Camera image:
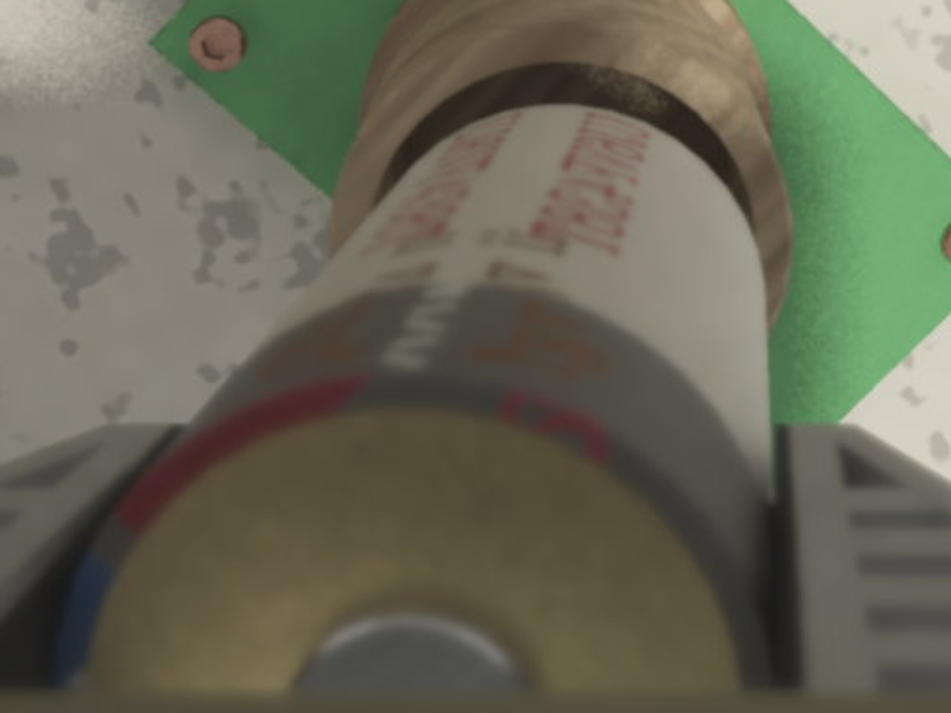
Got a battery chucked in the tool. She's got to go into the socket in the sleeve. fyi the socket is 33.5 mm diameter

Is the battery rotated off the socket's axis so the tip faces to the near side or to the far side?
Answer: far side

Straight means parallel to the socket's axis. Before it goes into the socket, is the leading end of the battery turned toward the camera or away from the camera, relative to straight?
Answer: away

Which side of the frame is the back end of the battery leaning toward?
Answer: Left

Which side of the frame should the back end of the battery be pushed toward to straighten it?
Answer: Right

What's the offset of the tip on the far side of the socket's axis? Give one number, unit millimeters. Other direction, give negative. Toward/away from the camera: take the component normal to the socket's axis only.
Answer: 1

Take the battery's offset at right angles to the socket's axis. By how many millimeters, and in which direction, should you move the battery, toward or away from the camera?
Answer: 1 mm toward the camera
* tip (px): (563, 302)
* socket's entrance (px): (563, 249)
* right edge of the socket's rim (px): (755, 252)
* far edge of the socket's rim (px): (558, 426)
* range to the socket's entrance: 14.5 cm
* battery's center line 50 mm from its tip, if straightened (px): (551, 669)
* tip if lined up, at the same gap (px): (562, 286)
